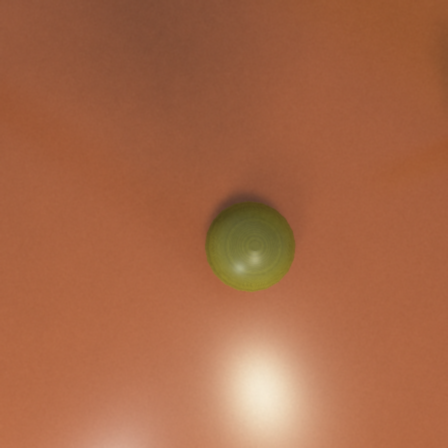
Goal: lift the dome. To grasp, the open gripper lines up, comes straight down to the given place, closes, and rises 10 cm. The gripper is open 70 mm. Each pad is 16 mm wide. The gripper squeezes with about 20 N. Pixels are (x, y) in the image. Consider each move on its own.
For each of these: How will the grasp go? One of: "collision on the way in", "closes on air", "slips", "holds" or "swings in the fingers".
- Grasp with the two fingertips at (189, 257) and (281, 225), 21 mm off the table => collision on the way in
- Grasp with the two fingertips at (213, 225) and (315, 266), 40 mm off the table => closes on air
